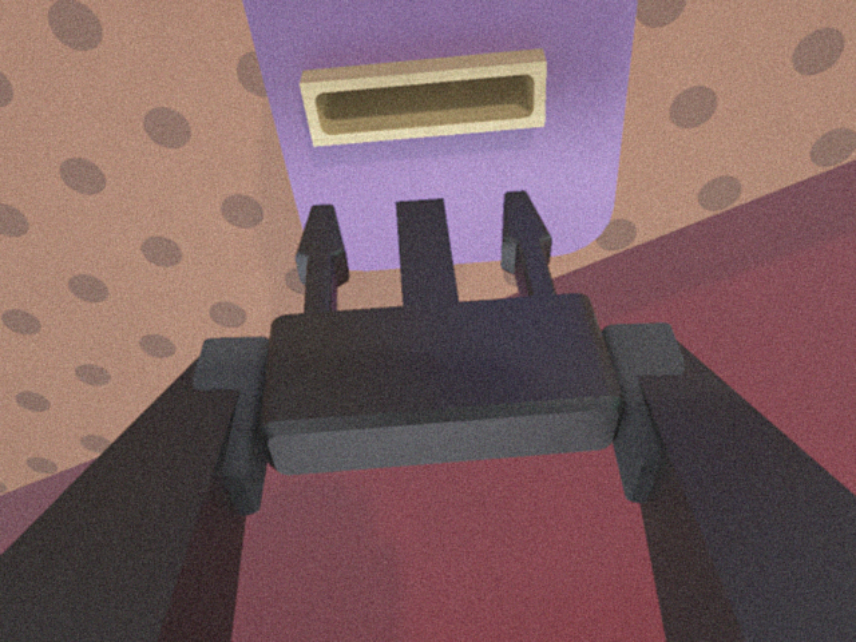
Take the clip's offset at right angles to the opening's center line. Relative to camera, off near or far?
Far

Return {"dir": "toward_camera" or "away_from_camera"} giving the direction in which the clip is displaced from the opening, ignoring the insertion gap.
{"dir": "away_from_camera"}

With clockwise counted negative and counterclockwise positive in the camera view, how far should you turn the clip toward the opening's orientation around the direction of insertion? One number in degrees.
+3°

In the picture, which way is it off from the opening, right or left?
left

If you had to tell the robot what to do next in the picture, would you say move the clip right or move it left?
I'd say move it right.

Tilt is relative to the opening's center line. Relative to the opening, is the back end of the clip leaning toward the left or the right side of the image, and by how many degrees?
Toward the right side, 3 degrees
